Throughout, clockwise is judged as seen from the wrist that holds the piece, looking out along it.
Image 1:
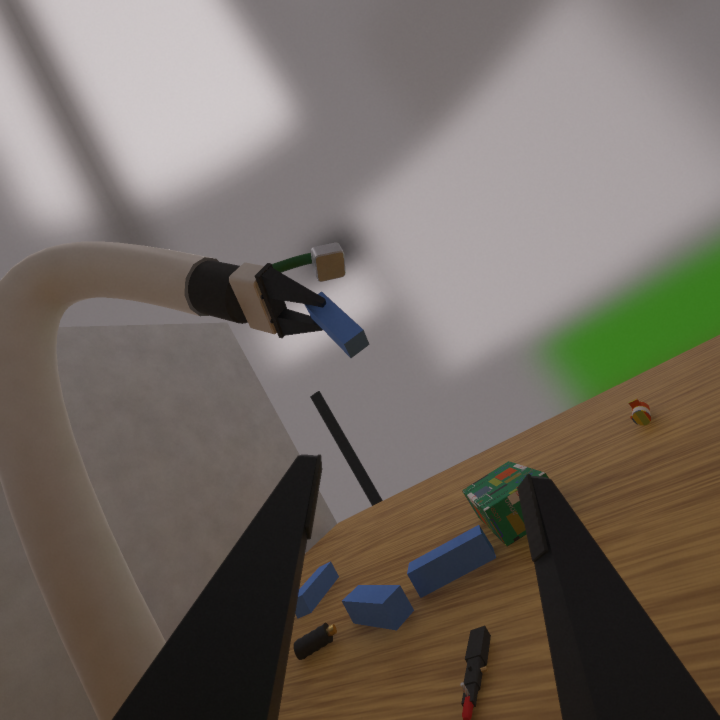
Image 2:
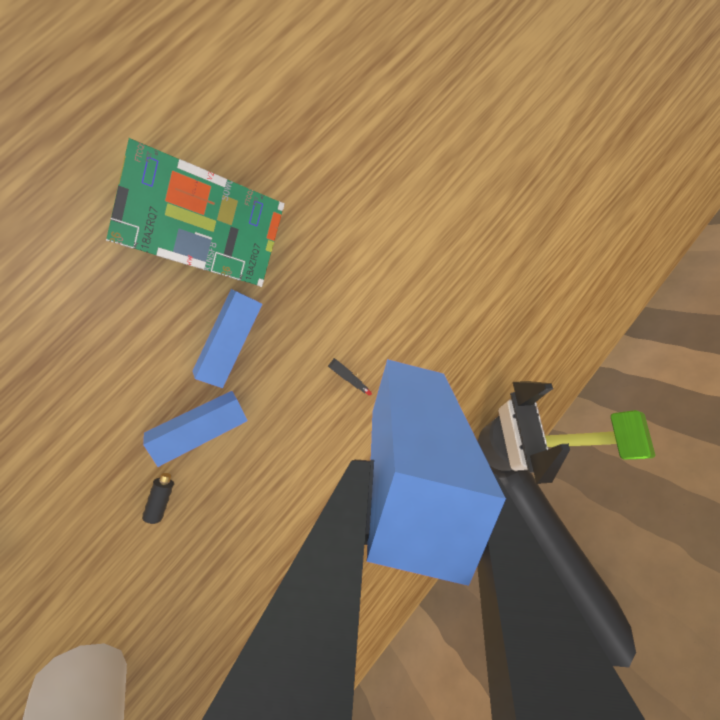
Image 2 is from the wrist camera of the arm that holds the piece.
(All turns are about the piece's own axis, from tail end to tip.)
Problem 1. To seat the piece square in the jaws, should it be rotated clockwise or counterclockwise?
Counterclockwise
